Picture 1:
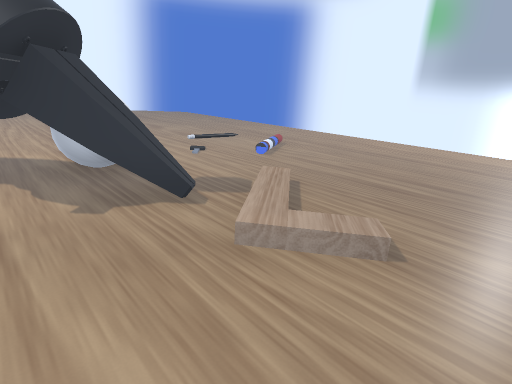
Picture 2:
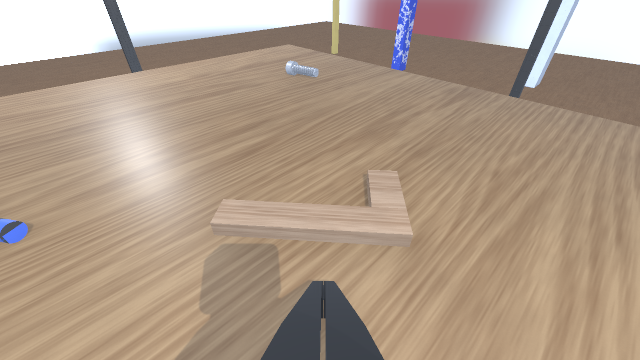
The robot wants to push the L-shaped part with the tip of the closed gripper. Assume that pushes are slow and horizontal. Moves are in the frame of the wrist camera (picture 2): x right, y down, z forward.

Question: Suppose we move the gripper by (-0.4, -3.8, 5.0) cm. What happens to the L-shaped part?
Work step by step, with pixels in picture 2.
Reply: The push goes from (323, 289) to (317, 215).
In picture 2, it goes mostly up.
The center of mass is at (331, 213).
The push's line passes left of the center of mass.
Pushing up, left of the center of mass, turns it clockwise.
Answer: It slides, and turns clockwise by about 10° (seen from above).

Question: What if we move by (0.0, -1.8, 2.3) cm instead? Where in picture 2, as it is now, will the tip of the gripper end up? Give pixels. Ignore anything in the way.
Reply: (323, 249)

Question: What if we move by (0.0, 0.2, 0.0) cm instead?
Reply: (323, 293)
